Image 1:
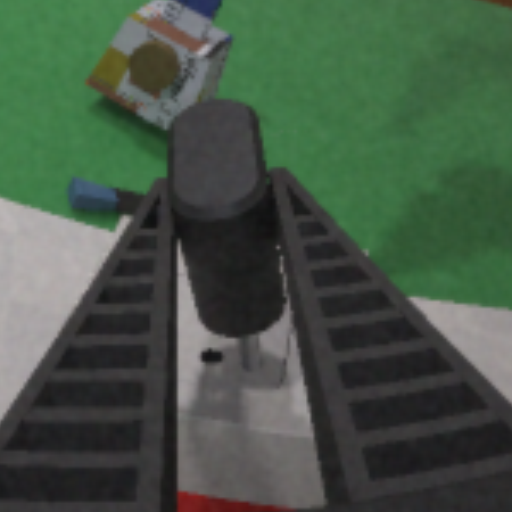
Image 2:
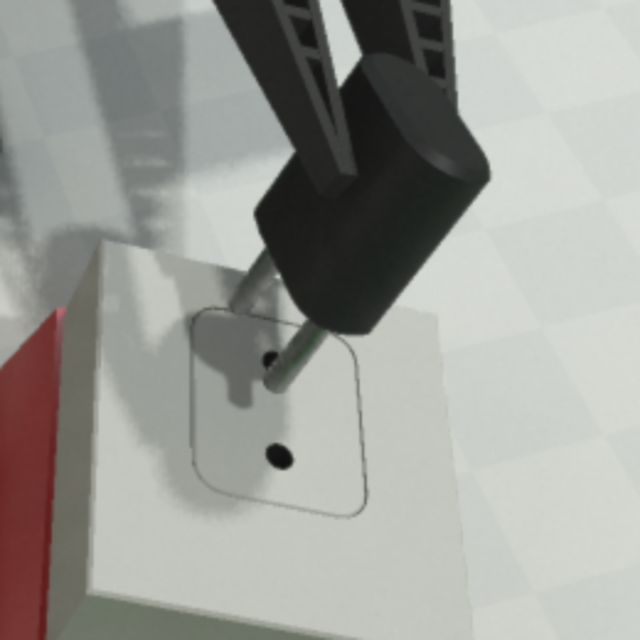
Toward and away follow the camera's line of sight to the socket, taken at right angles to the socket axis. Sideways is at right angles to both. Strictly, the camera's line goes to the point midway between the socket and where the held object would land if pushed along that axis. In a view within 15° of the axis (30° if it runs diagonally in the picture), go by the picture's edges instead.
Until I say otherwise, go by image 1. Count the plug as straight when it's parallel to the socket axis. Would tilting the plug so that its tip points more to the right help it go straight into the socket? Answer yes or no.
no
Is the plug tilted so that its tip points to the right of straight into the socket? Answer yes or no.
yes
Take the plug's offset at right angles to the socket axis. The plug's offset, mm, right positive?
6.3 mm
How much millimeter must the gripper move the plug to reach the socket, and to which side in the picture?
6.3 mm to the left
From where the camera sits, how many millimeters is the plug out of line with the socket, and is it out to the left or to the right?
6.3 mm, to the right
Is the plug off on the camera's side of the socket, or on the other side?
the camera's side
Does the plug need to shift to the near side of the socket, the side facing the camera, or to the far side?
far
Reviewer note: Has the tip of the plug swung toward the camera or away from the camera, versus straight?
The tip has swung 14° away from the camera.
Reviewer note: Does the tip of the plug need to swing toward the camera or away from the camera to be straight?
The tip needs to swing 14° toward the camera.
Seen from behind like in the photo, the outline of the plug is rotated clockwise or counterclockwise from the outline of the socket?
counterclockwise
